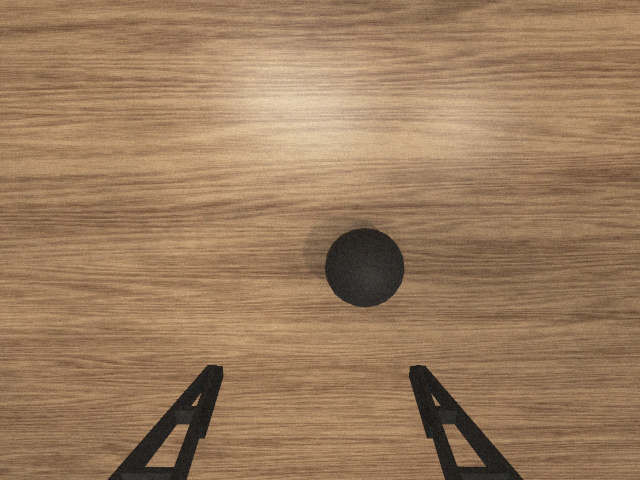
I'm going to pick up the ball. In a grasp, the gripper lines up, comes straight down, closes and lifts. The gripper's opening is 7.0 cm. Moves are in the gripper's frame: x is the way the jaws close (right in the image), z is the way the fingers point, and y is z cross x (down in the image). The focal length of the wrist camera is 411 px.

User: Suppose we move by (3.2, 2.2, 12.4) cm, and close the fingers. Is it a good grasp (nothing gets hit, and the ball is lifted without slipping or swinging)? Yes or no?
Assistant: Yes
